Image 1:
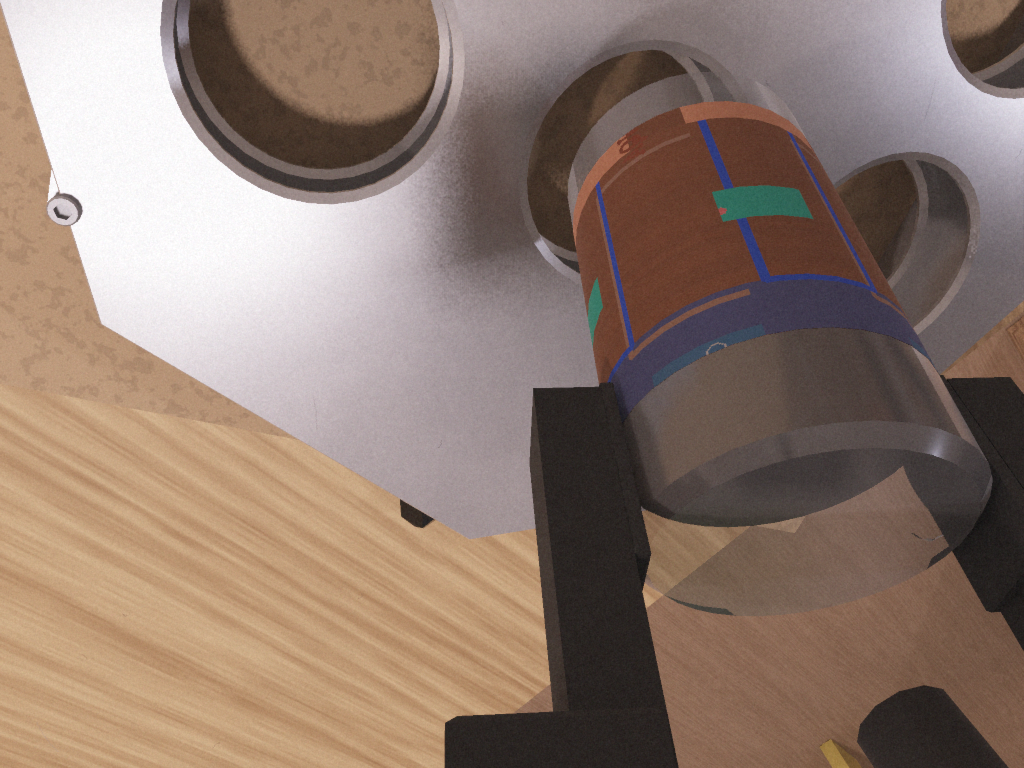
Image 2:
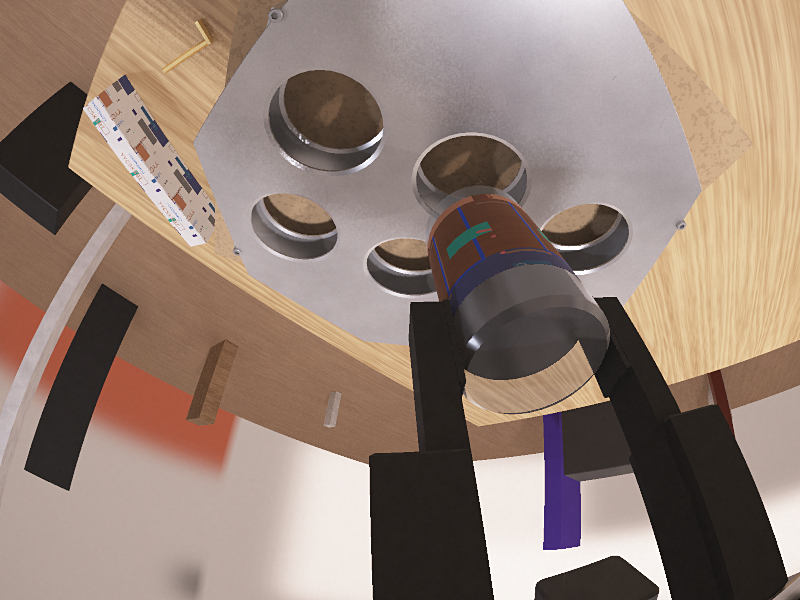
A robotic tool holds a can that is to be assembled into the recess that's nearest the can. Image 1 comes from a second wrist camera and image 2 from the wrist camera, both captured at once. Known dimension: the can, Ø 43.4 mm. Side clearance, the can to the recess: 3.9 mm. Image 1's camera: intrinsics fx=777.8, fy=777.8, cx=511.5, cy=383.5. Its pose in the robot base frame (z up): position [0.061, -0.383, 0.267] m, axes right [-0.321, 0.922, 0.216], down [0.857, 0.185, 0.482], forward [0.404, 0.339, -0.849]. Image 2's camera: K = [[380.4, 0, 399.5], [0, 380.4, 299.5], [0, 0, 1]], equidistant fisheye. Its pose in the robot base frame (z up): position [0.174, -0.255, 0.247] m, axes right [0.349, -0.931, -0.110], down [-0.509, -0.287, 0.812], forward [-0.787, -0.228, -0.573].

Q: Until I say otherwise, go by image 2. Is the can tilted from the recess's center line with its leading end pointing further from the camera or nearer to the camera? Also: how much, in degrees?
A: further, 17 degrees

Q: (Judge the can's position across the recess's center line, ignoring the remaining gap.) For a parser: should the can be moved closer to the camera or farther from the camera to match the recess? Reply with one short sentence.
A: It should be moved closer to the camera.

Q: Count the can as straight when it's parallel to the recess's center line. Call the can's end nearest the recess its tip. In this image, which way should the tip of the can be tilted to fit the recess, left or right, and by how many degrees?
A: Right, 12 degrees

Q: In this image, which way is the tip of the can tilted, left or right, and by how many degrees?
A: Left, 12 degrees

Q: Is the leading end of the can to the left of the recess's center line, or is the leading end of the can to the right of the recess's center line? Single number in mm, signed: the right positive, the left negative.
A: 0.7

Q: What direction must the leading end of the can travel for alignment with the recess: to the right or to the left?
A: left
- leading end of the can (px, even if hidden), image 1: (681, 177)
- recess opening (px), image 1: (641, 176)
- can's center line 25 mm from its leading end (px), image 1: (710, 263)
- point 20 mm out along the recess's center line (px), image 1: (677, 202)
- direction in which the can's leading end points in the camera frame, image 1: [-0.05, -0.75, 0.66]
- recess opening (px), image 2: (471, 184)
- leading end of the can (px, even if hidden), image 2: (475, 232)
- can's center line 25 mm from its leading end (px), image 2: (490, 262)
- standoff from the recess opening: 24.9 mm
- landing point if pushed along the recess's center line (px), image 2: (473, 195)
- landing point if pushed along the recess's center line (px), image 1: (635, 147)
